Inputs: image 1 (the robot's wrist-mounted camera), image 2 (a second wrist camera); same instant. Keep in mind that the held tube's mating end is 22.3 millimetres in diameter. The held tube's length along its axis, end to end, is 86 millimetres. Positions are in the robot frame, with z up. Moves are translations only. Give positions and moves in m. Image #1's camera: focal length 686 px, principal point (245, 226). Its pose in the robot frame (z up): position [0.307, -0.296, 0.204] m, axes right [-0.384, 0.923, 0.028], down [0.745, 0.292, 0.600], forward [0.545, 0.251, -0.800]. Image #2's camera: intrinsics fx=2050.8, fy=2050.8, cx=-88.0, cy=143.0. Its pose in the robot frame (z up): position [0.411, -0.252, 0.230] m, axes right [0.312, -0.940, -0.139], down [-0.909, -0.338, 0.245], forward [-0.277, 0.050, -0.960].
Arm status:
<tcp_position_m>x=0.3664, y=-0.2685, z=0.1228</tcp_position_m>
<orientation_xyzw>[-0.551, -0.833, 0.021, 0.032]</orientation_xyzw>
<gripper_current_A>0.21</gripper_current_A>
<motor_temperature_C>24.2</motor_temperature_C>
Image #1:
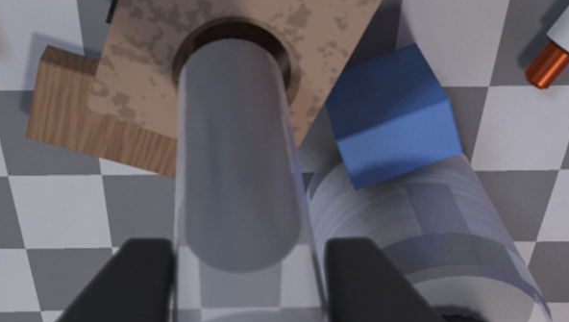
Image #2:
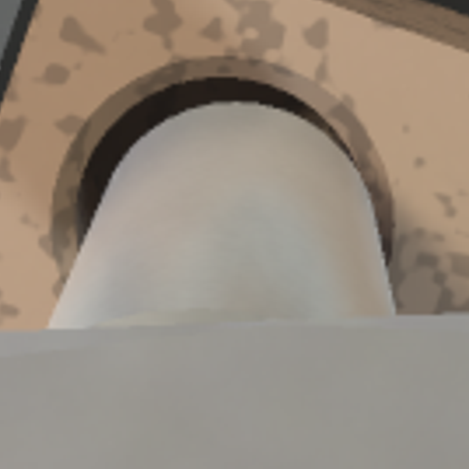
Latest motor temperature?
24.2 C
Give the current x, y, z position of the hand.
x=0.3664, y=-0.2685, z=0.1228
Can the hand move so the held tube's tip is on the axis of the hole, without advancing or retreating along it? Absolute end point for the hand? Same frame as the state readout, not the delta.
x=0.3661, y=-0.2674, z=0.1228
